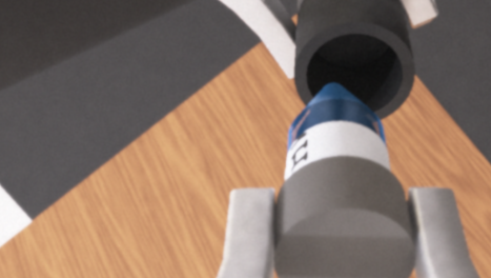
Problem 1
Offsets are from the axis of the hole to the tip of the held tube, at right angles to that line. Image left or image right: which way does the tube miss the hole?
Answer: Image left

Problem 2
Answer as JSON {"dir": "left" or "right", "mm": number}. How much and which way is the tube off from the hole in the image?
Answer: {"dir": "left", "mm": 4.9}

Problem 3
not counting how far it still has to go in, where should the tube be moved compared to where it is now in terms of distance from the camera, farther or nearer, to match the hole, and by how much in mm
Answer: farther, 1.6 mm

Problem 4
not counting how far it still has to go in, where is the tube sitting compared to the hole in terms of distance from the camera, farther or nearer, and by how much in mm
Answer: nearer, 1.6 mm
